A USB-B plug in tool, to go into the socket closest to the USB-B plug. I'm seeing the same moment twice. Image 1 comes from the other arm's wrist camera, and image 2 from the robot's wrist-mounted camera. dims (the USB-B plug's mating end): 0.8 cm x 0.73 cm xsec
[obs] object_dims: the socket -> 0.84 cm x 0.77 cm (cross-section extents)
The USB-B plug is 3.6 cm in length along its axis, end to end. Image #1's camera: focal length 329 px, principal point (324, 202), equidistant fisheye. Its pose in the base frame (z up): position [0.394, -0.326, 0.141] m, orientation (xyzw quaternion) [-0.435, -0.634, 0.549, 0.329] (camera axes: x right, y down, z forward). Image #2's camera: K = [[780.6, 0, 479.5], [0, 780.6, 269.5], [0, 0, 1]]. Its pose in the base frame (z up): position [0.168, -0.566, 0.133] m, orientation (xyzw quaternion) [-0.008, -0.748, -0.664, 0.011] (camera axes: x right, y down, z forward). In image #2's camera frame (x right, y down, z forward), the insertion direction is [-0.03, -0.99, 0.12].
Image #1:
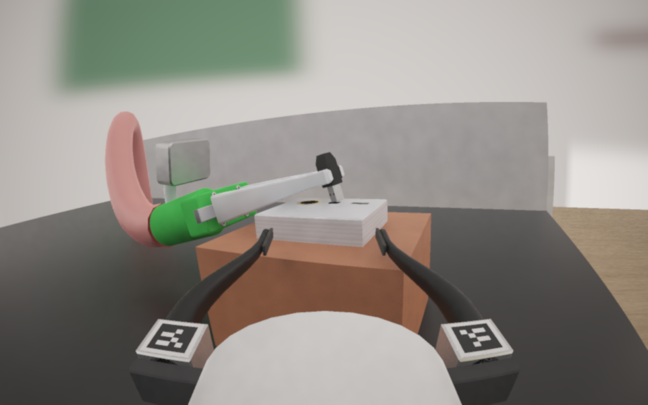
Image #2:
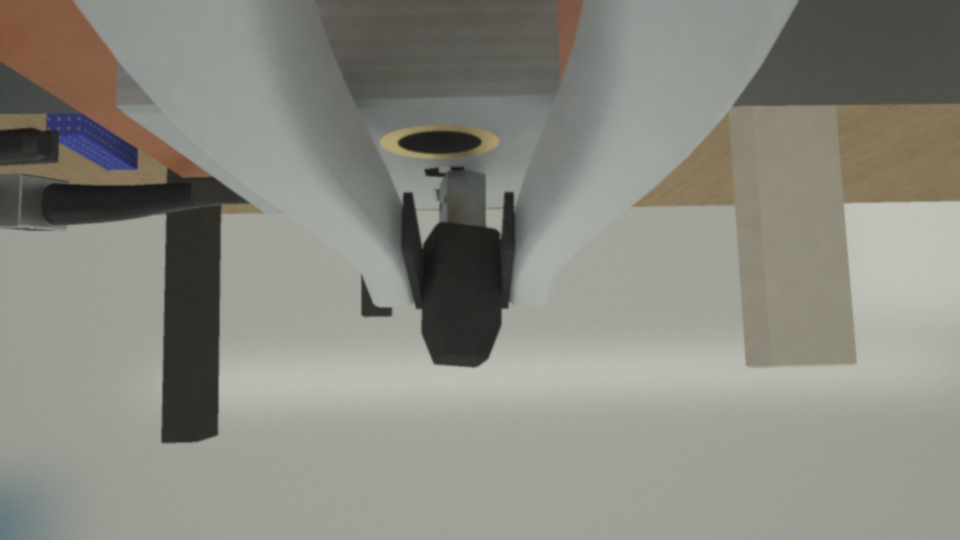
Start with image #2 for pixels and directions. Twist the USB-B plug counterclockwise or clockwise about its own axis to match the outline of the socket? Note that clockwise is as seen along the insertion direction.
Counterclockwise
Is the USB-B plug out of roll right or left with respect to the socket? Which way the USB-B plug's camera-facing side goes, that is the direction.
Right
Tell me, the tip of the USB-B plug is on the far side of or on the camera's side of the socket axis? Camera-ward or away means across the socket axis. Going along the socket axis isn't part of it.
Far side
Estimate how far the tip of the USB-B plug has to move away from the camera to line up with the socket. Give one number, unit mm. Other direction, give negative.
-1.5
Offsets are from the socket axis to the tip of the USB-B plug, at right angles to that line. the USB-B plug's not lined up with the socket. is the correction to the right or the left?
to the left
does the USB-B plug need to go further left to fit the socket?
yes
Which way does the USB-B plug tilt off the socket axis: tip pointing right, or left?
Right
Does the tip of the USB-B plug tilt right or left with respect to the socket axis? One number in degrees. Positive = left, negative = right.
-2
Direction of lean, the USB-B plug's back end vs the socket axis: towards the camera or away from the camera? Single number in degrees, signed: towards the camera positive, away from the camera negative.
+14
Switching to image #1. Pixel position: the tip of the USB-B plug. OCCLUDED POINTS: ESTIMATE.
(337, 200)
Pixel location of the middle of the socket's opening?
(333, 202)
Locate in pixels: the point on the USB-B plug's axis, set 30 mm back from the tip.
(325, 162)
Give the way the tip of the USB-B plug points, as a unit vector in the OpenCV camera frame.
[0.29, 0.95, 0.09]
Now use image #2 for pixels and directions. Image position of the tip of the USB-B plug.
(461, 179)
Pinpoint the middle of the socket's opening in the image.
(444, 172)
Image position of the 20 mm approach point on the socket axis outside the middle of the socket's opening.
(446, 275)
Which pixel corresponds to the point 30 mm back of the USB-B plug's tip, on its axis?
(460, 327)
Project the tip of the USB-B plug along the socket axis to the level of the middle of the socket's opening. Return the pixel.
(461, 173)
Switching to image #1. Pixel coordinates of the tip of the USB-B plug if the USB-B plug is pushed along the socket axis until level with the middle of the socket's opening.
(337, 202)
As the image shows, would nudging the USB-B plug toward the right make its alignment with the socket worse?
Yes
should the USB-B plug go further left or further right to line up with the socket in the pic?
further left
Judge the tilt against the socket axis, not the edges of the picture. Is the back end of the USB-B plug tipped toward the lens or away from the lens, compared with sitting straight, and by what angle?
Away from the lens, 4°
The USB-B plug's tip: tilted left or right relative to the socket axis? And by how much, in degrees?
Right, 14°
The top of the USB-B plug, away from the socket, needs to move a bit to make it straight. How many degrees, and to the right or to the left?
14° to the right
